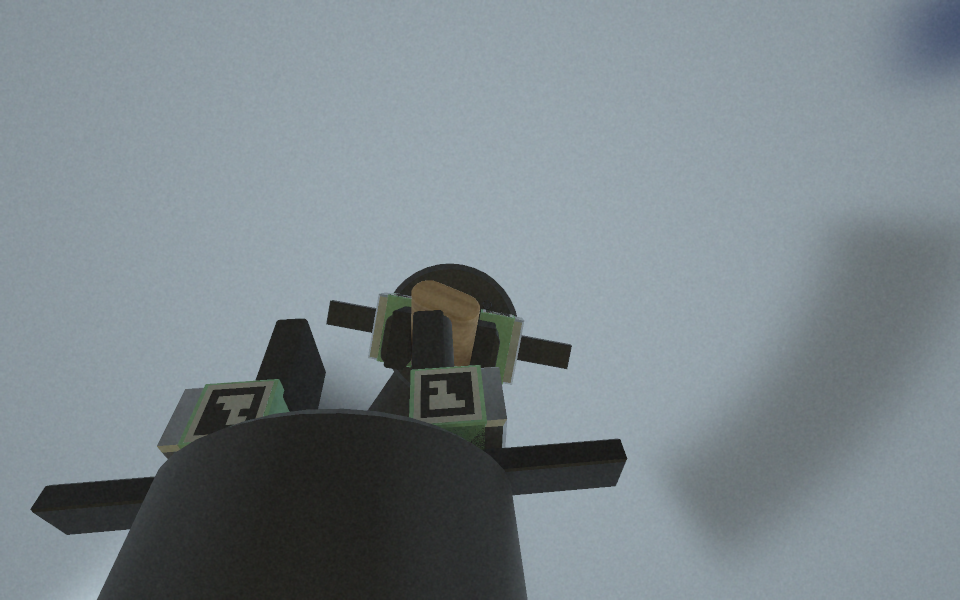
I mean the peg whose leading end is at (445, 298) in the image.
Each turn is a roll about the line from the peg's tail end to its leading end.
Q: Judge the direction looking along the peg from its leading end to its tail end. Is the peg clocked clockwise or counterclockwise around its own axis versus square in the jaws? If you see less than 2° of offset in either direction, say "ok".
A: clockwise
